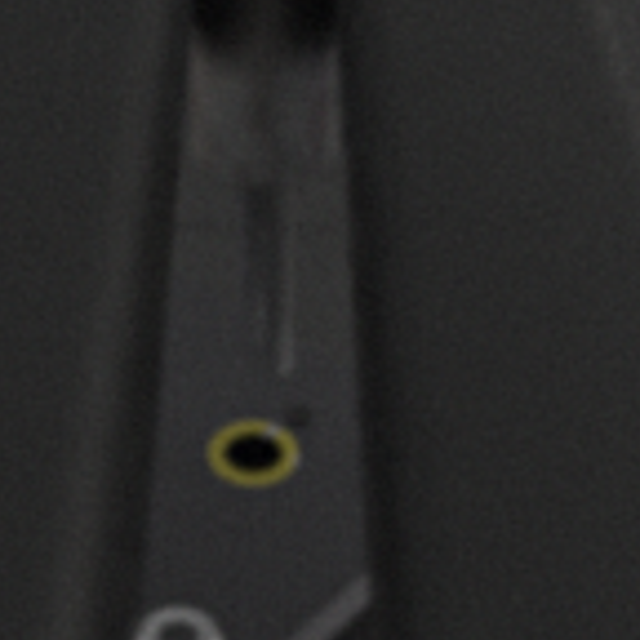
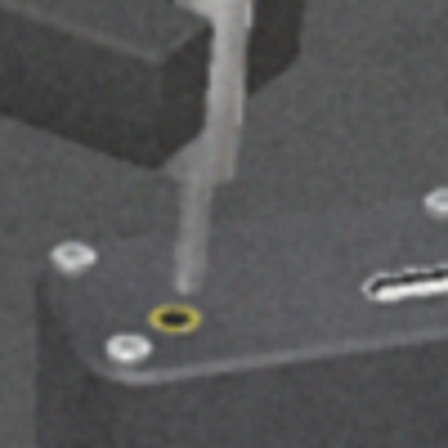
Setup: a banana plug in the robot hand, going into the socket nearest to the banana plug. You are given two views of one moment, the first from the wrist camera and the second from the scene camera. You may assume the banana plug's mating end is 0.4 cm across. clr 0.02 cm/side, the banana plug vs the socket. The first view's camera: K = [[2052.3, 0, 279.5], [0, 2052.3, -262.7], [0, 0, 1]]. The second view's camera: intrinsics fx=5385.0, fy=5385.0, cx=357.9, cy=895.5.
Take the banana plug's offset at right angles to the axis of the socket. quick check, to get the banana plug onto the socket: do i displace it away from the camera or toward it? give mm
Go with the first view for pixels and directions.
toward the camera, 2.2 mm

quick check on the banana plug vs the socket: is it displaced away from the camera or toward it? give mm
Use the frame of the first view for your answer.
away from the camera, 2.2 mm

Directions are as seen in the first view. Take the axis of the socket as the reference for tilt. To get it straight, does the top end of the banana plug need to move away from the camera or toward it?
Toward

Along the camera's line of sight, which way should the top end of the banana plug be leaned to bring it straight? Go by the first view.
Toward the camera

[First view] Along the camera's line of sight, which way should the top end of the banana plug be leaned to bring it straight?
Toward the camera

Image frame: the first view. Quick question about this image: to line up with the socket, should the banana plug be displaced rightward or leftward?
It should be displaced leftward.
